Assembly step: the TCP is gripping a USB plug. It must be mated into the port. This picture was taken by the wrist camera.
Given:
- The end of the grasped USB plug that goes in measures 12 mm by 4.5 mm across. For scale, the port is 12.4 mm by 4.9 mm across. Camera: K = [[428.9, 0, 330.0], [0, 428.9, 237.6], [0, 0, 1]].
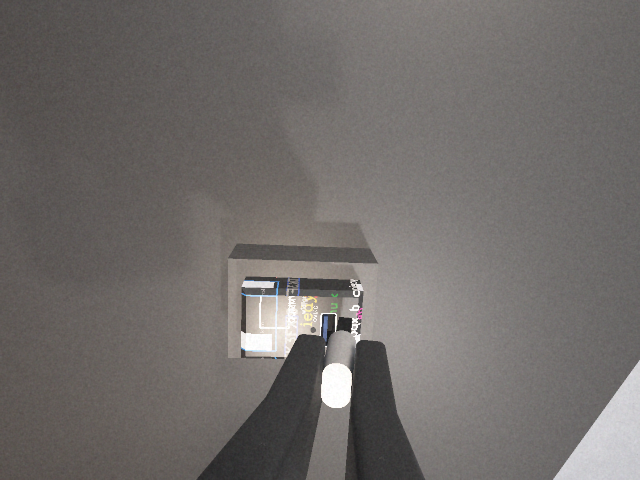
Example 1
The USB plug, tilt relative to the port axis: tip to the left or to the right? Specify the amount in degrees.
Right, 9°
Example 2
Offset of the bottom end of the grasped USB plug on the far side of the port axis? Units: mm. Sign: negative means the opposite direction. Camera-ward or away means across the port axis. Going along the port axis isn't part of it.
-2.4
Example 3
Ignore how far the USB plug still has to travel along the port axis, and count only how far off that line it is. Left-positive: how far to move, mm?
5.4 mm
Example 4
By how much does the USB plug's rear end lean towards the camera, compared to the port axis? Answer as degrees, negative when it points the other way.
1
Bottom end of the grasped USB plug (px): [344, 333]
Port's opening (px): [327, 330]
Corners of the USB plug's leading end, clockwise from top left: [338, 316], [352, 317], [350, 350], [336, 349]
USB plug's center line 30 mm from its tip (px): [336, 385]
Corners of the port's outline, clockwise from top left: [321, 313], [335, 314], [333, 346], [320, 345]
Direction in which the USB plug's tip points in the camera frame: [0.10, -0.24, 0.96]
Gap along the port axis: 9.2 mm
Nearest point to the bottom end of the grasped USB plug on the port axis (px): [329, 342]
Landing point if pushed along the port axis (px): [342, 321]
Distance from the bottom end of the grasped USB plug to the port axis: 5.9 mm
